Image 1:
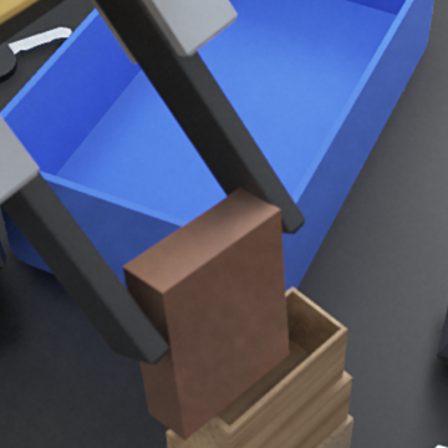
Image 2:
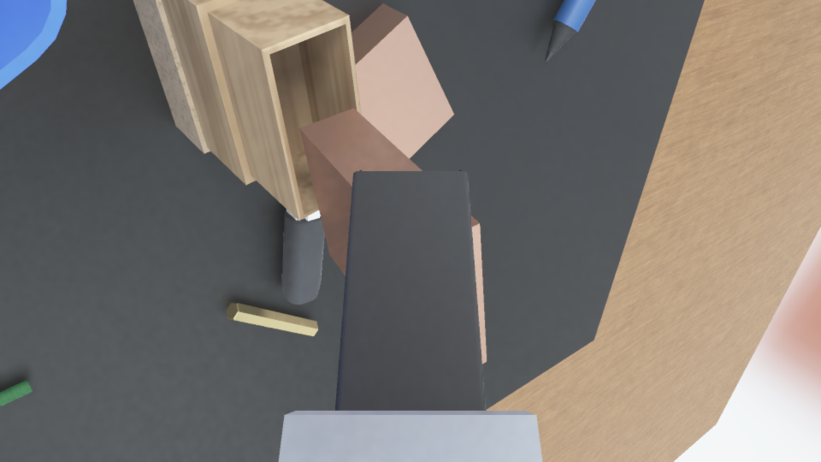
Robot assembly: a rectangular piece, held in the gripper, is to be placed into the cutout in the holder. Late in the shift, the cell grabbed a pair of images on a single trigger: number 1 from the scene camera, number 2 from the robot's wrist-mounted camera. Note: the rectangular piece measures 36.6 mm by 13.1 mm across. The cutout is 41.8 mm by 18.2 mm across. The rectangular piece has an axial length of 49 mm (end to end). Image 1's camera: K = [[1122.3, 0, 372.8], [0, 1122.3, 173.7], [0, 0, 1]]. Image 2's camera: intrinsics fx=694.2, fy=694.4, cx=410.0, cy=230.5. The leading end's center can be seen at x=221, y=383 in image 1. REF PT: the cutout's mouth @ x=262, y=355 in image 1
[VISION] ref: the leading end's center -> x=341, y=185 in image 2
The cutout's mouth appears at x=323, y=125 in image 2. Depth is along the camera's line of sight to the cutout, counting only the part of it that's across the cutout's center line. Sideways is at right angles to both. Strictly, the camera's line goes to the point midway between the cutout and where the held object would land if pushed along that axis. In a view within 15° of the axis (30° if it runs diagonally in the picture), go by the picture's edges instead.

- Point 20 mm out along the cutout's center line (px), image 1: x=263, y=309
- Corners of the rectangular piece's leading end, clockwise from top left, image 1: x=149, y=413, x=253, y=330, x=289, y=354, x=185, y=440
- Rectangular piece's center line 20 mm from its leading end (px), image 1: x=214, y=327
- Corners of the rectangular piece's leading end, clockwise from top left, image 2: x=299, y=128, x=353, y=108, x=376, y=234, x=329, y=255
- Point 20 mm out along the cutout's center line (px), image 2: x=377, y=166
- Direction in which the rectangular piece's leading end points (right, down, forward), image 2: [-0.49, -0.52, 0.70]
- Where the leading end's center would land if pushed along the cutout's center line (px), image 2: x=332, y=179
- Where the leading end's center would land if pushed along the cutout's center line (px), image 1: x=221, y=390
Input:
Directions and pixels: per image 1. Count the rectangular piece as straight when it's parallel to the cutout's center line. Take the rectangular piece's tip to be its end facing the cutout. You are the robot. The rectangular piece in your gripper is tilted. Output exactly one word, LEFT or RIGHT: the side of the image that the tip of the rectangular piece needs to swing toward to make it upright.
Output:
LEFT
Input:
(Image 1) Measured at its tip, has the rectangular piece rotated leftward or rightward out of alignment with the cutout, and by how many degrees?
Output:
Rightward, 4°
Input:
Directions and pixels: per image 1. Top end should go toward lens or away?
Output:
toward
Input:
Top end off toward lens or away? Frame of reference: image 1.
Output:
away
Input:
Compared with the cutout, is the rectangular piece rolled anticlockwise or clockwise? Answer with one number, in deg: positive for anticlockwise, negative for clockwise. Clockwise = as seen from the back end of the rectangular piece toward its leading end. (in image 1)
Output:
1
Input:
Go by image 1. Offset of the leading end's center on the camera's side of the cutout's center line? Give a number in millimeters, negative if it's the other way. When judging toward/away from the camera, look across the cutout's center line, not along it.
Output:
10.6
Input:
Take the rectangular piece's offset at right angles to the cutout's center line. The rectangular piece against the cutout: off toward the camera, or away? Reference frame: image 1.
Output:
toward the camera
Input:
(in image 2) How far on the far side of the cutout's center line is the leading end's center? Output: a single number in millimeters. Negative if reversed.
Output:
12.6
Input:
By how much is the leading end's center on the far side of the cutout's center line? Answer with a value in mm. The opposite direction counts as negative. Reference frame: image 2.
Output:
12.6
